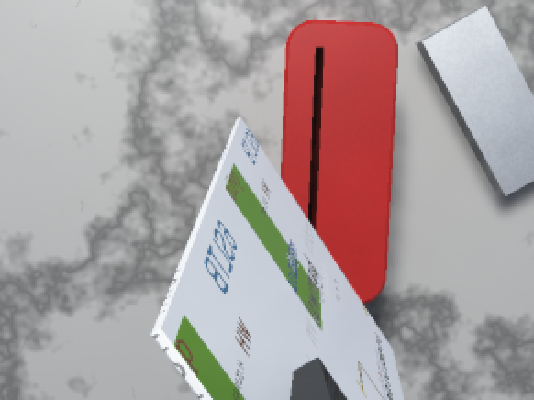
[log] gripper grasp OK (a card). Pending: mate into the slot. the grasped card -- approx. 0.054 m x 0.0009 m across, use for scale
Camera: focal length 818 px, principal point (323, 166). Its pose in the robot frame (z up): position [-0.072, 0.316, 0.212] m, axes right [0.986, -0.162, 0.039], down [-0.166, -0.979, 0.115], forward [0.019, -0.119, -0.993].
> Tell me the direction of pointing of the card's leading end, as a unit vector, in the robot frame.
[0.04, 0.14, -0.99]
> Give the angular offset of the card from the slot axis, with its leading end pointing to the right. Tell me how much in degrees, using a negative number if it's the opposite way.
1
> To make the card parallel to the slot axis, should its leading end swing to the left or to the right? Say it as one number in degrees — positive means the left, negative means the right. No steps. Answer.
1
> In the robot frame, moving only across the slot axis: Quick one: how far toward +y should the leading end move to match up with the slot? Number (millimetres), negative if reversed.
8.9
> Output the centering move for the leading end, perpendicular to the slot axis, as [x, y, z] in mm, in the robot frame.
[2.0, 8.9, 0.0]
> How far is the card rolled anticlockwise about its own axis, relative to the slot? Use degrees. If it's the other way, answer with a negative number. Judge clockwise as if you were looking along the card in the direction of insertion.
34
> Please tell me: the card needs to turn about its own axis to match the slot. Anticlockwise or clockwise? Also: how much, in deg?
Clockwise, 34°
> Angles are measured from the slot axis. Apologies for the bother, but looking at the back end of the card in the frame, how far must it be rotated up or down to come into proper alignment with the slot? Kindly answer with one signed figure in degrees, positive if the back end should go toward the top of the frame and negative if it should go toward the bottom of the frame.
+8°
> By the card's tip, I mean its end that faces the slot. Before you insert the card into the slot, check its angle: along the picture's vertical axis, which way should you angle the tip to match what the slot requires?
Down
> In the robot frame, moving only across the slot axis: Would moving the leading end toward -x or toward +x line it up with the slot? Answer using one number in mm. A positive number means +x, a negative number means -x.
2.0
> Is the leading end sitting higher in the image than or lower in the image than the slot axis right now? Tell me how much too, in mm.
Lower, 9.1 mm
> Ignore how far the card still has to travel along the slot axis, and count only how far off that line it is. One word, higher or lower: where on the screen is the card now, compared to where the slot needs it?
lower
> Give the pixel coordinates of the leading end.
(317, 238)
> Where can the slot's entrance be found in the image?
(314, 166)
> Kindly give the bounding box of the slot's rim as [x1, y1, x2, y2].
[305, 48, 324, 281]
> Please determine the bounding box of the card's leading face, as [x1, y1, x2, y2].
[240, 123, 388, 345]
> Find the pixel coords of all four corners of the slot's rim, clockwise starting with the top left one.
(315, 48), (324, 48), (313, 281), (305, 281)
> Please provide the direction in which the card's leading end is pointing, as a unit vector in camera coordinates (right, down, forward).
[-0.03, -0.25, 0.97]
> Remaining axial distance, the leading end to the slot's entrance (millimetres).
Hard to tell when looking along the axis: roughly 23 to 43 mm. A side view would help.
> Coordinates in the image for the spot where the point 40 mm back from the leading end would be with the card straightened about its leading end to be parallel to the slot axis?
(326, 296)
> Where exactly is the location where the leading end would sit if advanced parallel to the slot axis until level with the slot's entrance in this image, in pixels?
(312, 205)
